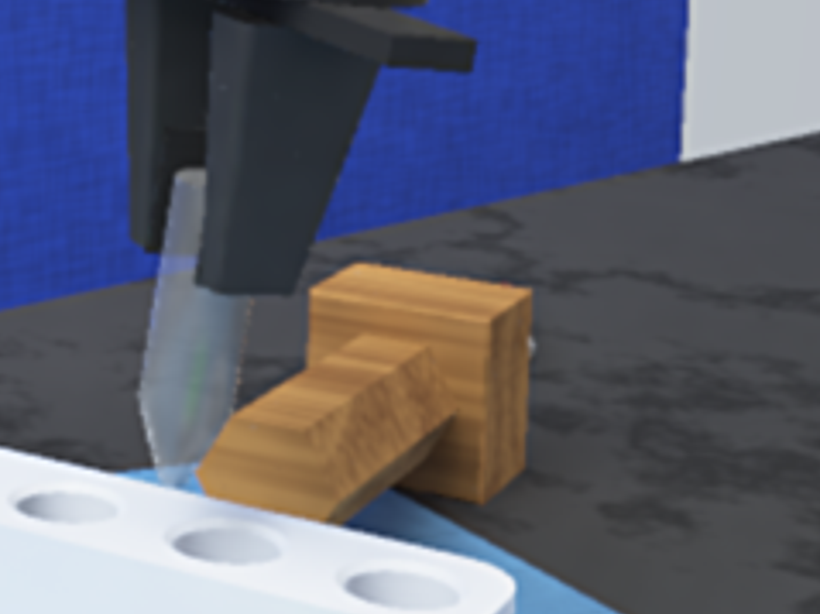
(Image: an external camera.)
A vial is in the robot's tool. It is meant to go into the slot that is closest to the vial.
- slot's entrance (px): (226, 541)
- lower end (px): (171, 484)
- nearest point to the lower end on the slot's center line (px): (228, 488)
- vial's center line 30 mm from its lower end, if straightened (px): (176, 331)
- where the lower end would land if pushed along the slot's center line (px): (170, 537)

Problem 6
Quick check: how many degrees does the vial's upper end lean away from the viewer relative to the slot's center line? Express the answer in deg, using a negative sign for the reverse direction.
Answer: -1

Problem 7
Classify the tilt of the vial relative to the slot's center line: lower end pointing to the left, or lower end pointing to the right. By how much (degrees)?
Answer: left, 8°

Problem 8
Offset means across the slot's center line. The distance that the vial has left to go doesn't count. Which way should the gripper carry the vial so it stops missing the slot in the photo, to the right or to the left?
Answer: It should carry it to the right.

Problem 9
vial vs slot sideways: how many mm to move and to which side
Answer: 10.7 mm, right
